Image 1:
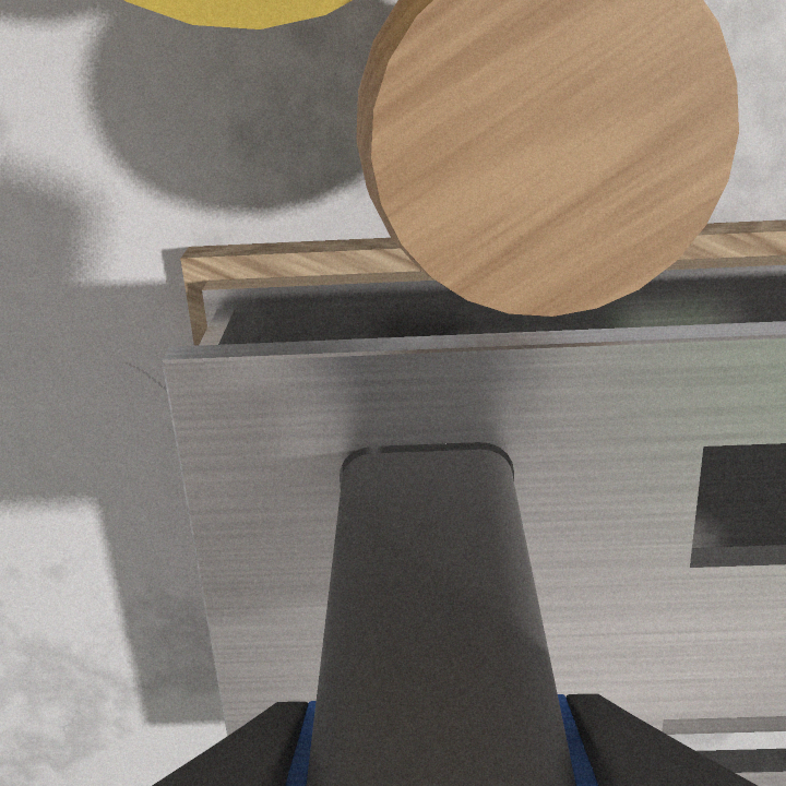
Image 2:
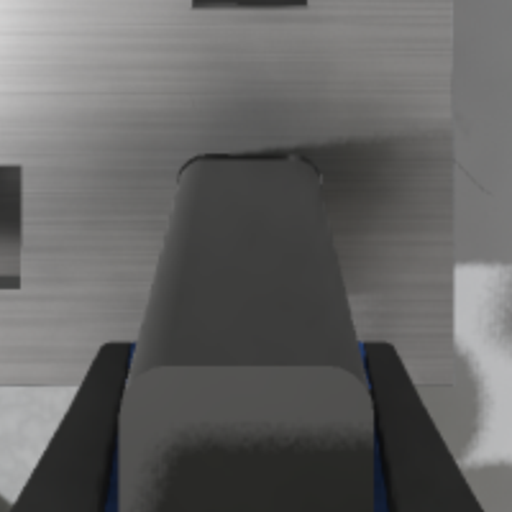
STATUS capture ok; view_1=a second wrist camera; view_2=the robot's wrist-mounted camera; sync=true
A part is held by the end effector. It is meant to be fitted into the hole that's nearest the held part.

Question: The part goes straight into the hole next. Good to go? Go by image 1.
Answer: Yes. It's lined up and straight, so guide it straight in.
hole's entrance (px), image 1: (428, 518)
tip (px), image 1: (428, 523)
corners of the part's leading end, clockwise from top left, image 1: (339, 454), (512, 448), (511, 588), (351, 593)
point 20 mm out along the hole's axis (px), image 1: (431, 605)
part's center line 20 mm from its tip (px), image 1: (432, 612)
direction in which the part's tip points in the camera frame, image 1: [0.01, -0.44, 0.90]
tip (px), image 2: (249, 231)
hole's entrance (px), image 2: (249, 228)
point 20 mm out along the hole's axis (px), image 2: (248, 286)
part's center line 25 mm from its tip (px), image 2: (248, 309)
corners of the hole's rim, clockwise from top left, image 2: (176, 154), (322, 154), (322, 302), (175, 302)
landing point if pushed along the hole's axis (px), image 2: (249, 228)
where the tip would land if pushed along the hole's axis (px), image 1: (428, 518)
